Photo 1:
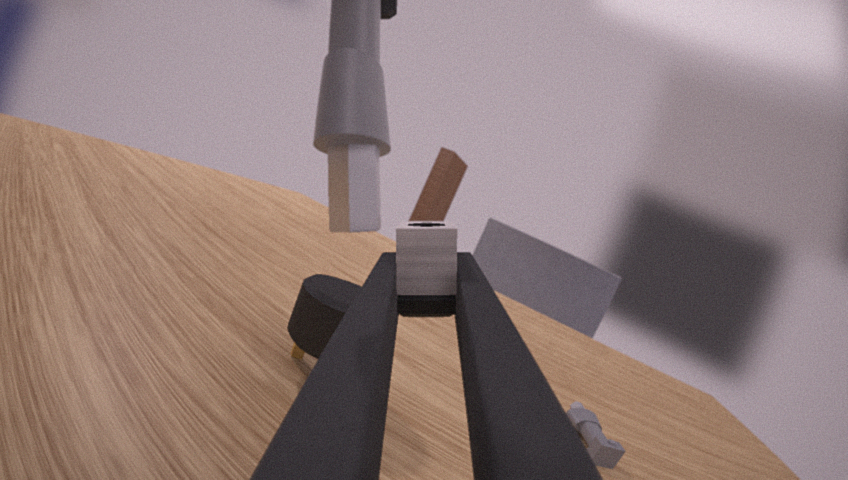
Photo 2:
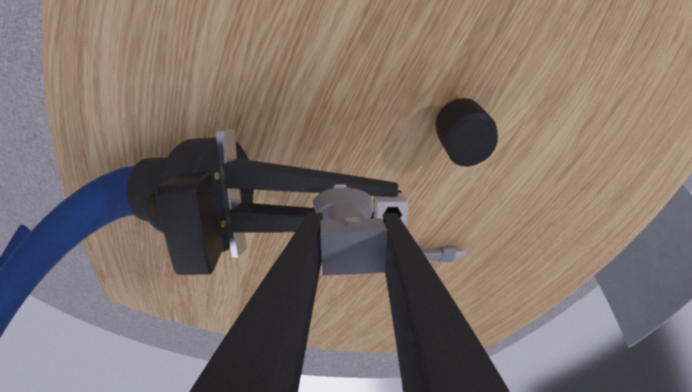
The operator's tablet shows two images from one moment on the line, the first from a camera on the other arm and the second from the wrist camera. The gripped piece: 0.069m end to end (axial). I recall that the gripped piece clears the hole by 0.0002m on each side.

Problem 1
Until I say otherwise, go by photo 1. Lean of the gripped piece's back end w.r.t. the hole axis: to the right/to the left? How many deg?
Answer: 1° left
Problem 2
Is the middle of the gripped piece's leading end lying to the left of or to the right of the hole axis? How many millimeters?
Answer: 16.0 mm left
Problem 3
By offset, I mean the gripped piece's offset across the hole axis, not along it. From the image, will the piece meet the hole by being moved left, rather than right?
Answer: No
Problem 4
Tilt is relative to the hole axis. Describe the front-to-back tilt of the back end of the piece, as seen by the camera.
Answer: Leaning away from the camera
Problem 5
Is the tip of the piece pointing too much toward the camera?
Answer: Yes
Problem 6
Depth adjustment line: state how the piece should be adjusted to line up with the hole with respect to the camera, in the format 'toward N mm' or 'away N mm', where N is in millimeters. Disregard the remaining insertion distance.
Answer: away 27.4 mm
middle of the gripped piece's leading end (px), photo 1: (355, 231)
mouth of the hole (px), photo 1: (426, 224)
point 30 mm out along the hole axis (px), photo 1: (426, 114)
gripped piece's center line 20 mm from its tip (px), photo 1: (354, 129)
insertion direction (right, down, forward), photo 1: [0.00, 0.99, 0.15]
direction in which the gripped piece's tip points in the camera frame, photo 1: [0.02, 1.00, 0.08]
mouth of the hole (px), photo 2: (392, 215)
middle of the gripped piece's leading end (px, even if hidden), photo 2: (340, 192)
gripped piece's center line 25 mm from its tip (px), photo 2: (343, 208)
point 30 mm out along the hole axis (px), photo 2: (402, 239)
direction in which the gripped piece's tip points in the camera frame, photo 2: [-0.08, -0.29, 0.96]
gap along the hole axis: 1.9 mm
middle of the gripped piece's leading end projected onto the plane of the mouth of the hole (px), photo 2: (340, 191)
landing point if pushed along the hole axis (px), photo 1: (356, 241)
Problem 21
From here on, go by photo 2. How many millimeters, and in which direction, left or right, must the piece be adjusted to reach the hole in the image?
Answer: 24.8 mm, right
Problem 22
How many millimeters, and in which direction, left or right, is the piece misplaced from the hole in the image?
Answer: 24.8 mm, left
